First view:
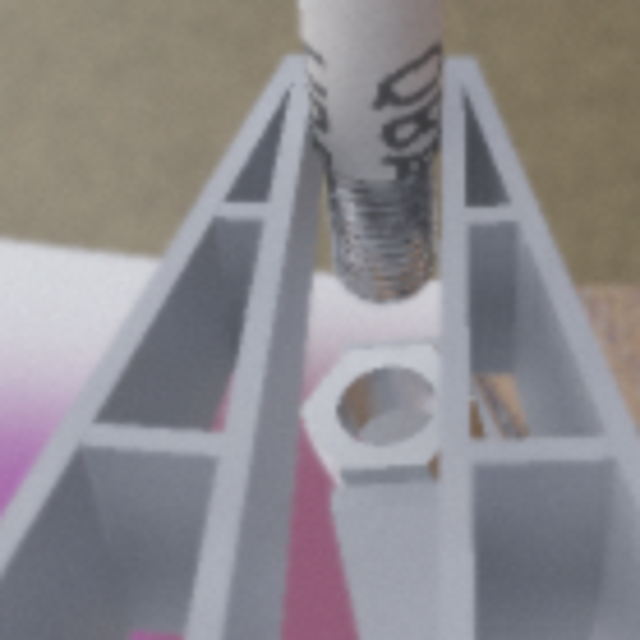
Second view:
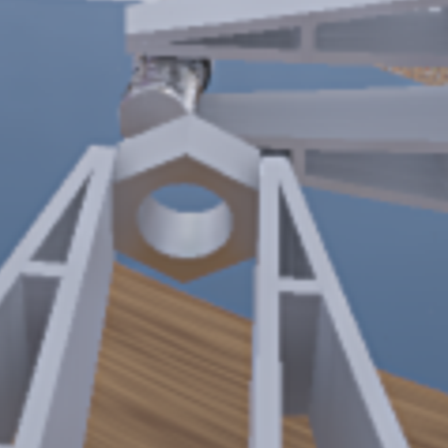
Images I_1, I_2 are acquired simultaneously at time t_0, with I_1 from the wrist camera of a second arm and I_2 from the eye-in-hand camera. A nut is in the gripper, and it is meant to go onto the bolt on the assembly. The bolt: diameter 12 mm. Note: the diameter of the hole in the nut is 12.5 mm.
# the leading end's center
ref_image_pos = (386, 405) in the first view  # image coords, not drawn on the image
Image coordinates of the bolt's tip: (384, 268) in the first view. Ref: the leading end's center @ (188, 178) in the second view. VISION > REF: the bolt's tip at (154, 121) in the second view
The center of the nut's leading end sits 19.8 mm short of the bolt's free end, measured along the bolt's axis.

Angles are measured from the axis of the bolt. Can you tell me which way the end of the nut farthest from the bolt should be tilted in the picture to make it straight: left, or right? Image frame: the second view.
Left

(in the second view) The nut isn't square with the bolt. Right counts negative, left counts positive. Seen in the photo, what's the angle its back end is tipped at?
-5°

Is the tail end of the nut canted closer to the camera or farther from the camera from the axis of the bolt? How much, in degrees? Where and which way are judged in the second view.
farther, 8°

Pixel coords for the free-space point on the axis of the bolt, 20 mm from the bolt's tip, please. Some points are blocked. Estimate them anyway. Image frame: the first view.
(389, 359)

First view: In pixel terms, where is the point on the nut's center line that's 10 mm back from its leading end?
(400, 446)

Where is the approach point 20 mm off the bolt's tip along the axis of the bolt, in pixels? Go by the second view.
(136, 175)

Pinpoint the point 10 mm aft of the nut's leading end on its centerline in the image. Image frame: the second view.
(184, 220)

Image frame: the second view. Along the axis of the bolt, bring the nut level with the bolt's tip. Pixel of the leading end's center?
(201, 124)

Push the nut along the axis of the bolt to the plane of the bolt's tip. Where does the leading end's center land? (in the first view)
(380, 317)

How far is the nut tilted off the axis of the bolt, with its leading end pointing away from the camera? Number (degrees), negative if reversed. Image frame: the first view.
3
